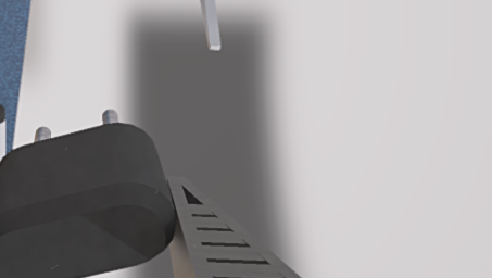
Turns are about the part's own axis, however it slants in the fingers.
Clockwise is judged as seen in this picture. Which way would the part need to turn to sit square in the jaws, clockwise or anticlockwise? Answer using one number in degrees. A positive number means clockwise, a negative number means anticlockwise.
17
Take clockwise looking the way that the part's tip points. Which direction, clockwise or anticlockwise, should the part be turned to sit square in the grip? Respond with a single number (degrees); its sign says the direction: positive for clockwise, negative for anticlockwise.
17
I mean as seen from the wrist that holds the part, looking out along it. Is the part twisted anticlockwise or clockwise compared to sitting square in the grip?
anticlockwise
